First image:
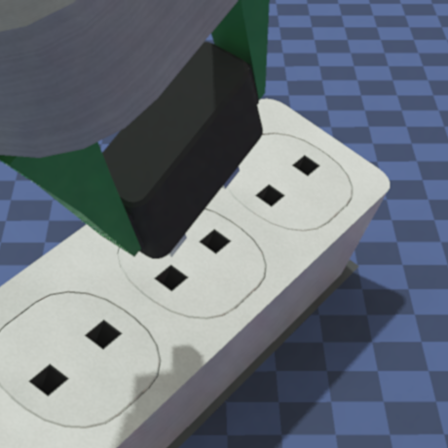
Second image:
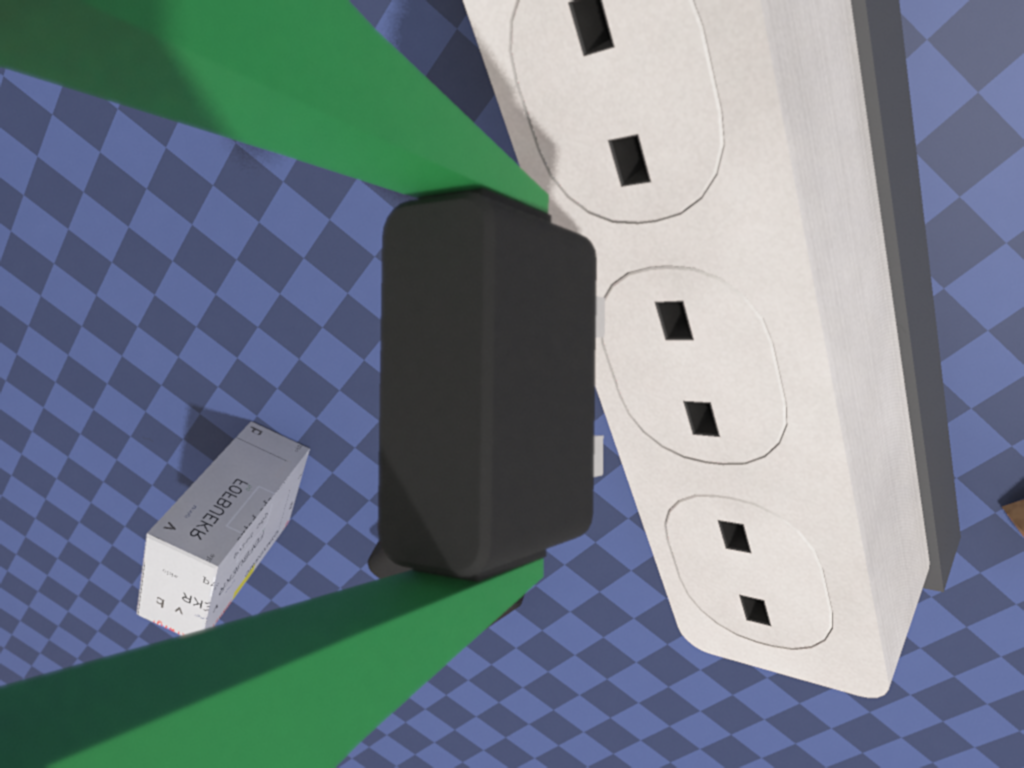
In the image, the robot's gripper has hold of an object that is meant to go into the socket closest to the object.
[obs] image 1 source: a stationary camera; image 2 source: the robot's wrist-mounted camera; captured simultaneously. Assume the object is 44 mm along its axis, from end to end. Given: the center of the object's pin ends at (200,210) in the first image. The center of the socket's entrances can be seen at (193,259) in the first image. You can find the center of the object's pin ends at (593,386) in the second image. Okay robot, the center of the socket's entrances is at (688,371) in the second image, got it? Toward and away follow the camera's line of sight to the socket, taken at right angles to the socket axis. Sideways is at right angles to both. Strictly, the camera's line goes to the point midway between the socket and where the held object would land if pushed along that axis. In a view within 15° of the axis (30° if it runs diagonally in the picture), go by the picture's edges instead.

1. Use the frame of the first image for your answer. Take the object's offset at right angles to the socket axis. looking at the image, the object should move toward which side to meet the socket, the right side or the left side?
the right side

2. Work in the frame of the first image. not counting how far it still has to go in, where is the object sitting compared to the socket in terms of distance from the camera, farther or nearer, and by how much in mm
nearer, 13.5 mm

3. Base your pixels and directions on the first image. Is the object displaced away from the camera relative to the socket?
No

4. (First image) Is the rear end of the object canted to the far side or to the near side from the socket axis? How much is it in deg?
30° to the near side

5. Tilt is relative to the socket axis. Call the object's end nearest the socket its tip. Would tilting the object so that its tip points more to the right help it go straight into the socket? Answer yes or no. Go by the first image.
no

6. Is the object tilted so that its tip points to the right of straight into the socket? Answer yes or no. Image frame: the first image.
yes

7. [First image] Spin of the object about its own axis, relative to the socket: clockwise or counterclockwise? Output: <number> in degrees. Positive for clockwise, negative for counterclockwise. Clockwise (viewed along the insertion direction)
1

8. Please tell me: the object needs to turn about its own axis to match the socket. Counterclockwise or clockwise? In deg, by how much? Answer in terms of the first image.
1° counterclockwise

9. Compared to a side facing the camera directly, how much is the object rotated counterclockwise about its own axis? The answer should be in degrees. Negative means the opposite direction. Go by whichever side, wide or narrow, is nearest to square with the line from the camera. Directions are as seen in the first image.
36
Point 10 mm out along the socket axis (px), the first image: (205,232)
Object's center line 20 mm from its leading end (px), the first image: (186,171)
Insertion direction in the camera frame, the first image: [-0.32, 0.70, 0.64]
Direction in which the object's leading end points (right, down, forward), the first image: [0.15, 0.43, 0.89]
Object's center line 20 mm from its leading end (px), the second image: (532,385)
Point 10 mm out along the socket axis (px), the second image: (665,400)
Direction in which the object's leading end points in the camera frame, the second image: [0.52, 0.01, 0.85]
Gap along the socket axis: 26.8 mm
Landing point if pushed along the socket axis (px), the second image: (666,306)
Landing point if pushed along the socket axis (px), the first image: (167,284)

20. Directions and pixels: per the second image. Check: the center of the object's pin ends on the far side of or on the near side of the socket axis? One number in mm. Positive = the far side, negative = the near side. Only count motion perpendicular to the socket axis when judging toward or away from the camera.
-8.9
